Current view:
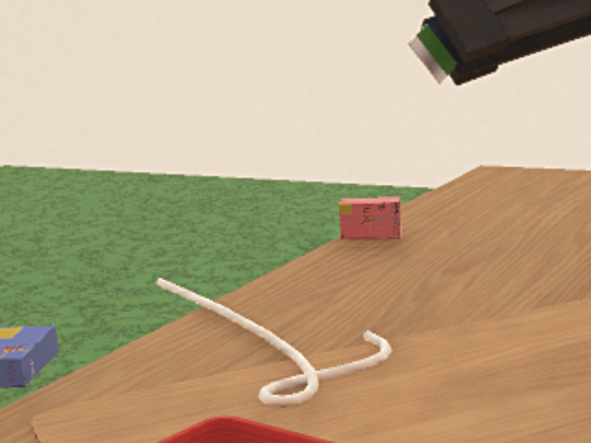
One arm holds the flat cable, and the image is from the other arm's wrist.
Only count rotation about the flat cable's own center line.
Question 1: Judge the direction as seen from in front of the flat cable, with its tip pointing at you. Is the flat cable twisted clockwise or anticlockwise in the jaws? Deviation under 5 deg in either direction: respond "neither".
clockwise
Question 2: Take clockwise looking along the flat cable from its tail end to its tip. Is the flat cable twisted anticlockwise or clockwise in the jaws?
anticlockwise
